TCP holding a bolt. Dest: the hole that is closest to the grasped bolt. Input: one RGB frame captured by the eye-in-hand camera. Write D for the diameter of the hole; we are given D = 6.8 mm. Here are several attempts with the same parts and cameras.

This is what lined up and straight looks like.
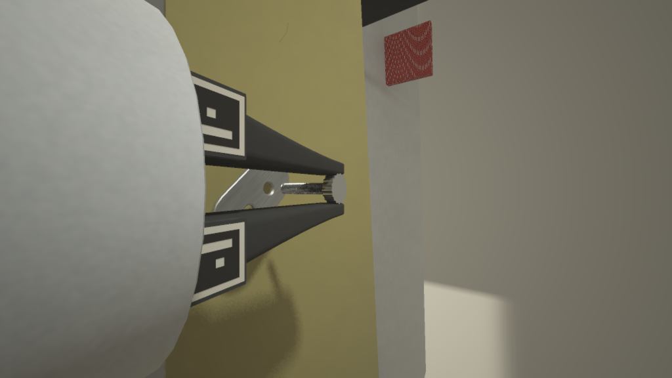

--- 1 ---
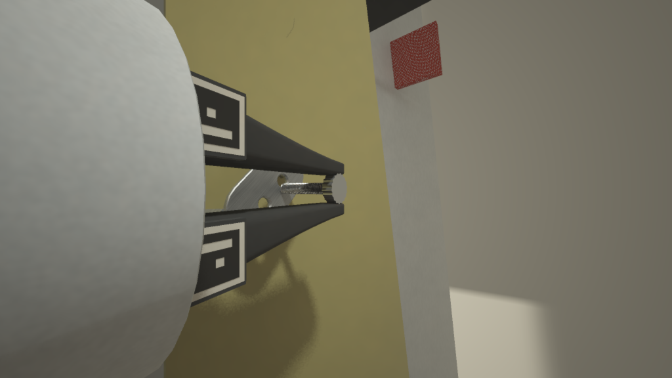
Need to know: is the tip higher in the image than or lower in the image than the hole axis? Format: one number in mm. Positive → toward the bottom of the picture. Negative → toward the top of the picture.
+4.2
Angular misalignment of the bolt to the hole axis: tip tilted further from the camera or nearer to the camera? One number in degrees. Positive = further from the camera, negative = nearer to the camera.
-3

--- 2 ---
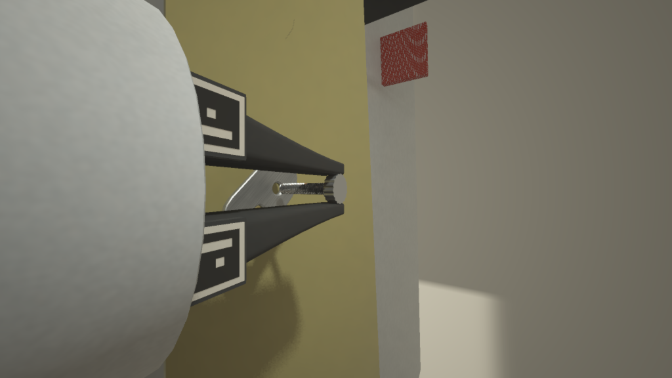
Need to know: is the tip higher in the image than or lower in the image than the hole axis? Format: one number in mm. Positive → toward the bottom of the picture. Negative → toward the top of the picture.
0.0
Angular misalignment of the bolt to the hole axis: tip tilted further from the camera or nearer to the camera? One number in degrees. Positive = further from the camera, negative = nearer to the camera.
-1
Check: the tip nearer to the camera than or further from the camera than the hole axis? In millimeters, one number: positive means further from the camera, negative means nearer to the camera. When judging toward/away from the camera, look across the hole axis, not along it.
-1.6

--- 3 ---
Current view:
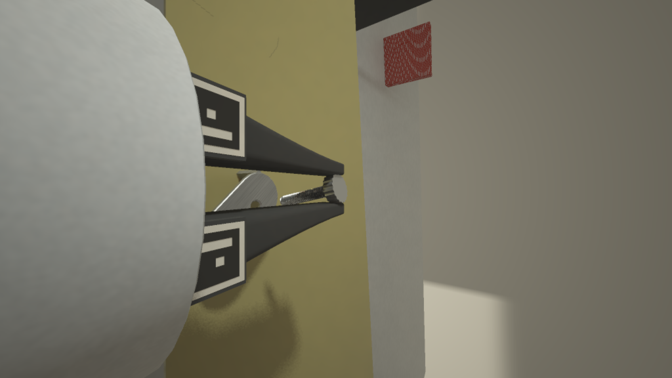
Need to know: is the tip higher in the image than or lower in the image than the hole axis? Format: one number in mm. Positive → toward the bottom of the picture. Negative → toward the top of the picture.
-3.7
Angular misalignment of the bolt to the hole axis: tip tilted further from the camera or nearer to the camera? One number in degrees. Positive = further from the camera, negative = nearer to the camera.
-1
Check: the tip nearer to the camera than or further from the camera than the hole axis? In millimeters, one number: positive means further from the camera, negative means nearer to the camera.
+1.3
